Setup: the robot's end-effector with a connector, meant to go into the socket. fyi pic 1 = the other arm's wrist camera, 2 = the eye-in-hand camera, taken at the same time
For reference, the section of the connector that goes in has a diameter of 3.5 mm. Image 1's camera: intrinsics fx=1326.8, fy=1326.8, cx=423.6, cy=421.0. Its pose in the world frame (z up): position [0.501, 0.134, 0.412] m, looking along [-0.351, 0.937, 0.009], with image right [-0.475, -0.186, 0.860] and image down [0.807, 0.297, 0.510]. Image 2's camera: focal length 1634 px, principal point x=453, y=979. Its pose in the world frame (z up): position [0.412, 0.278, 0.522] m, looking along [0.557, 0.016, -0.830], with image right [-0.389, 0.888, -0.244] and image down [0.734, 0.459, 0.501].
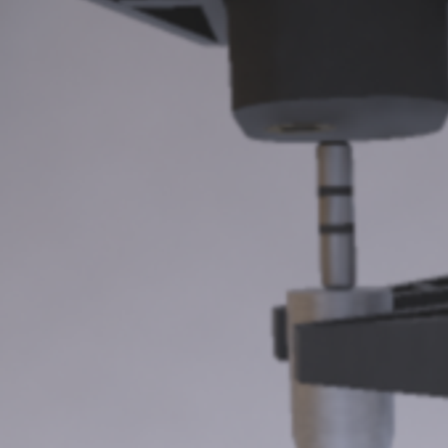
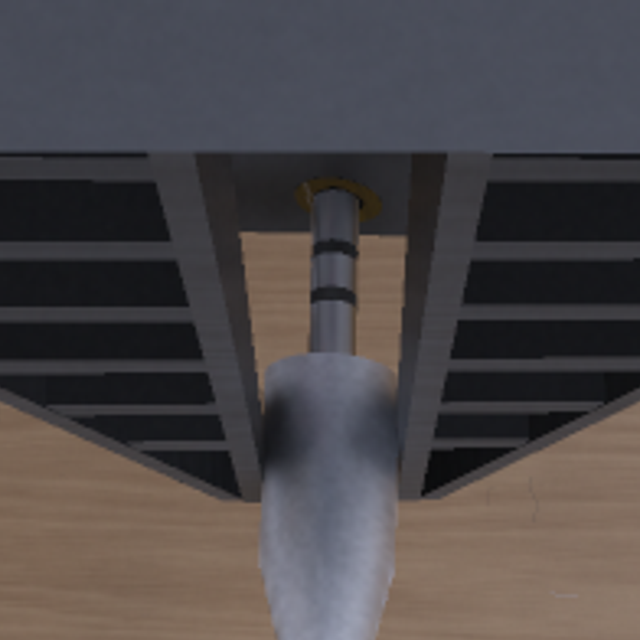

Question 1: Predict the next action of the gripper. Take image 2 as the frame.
Tilt the connector's tail end 4 degrees left, pivoting on its leading end. Shift the connector 3.2 mm away from the camera. Then guide it straight in.

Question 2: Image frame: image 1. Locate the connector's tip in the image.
x=334, y=140

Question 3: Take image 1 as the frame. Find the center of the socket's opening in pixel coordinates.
x=300, y=128

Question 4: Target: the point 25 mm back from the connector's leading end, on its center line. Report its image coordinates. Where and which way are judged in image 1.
x=342, y=403

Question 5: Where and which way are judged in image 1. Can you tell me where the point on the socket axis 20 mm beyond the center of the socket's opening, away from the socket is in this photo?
x=310, y=342

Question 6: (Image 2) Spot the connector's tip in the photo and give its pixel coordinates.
x=336, y=194

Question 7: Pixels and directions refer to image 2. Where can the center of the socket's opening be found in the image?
x=338, y=200

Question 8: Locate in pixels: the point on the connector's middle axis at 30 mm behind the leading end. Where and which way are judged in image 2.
x=326, y=592

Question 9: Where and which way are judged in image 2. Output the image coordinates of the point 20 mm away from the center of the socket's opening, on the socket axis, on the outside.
x=313, y=456

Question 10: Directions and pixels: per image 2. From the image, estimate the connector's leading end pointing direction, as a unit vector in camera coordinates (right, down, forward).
[0.02, -1.00, 0.02]

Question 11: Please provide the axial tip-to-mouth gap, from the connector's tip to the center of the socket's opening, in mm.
1.2 mm

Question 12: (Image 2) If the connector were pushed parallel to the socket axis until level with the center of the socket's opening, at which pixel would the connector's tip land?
x=337, y=179

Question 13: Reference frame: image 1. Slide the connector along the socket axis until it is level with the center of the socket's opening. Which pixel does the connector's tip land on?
x=333, y=128
